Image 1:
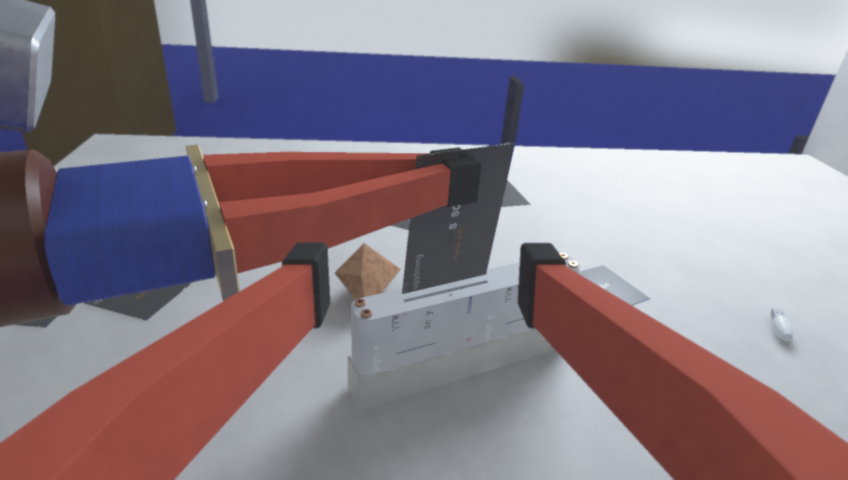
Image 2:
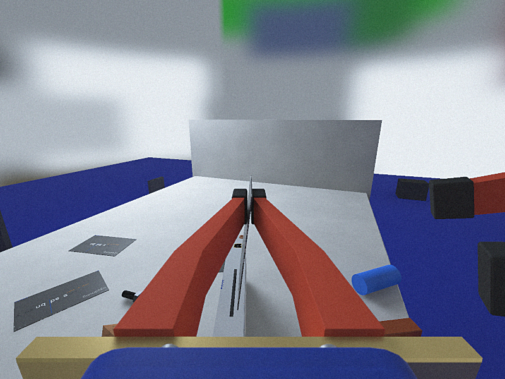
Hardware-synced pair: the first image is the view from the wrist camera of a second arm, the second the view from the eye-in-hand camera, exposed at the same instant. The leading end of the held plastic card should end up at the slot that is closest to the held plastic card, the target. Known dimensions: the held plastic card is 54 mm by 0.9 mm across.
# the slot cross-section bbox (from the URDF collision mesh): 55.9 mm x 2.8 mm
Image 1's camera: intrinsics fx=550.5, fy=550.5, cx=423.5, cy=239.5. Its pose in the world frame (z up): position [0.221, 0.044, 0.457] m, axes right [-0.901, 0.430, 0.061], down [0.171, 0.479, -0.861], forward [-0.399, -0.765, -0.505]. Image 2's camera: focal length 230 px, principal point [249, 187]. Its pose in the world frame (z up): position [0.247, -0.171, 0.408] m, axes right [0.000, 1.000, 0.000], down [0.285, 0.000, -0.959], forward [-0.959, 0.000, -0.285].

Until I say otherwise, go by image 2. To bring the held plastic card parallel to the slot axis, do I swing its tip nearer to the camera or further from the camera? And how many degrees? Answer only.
0.8° nearer

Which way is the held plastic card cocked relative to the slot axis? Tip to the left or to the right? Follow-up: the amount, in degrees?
6.5° left

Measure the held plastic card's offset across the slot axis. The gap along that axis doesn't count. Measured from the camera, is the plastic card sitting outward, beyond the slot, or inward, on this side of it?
Inward

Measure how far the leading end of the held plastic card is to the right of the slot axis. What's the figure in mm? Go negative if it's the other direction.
+4.7
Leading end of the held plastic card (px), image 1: [445, 283]
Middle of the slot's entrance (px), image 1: [447, 290]
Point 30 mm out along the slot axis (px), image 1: [451, 247]
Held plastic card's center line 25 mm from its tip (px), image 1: [451, 249]
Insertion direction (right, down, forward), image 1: [-0.06, 0.86, 0.50]
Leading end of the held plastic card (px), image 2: [239, 284]
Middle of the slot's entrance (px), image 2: [233, 289]
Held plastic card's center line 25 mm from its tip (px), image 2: [242, 257]
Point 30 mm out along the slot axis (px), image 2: [233, 259]
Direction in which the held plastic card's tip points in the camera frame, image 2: [-0.11, 0.95, 0.29]
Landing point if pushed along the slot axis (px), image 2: [239, 293]
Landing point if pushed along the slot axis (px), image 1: [443, 297]
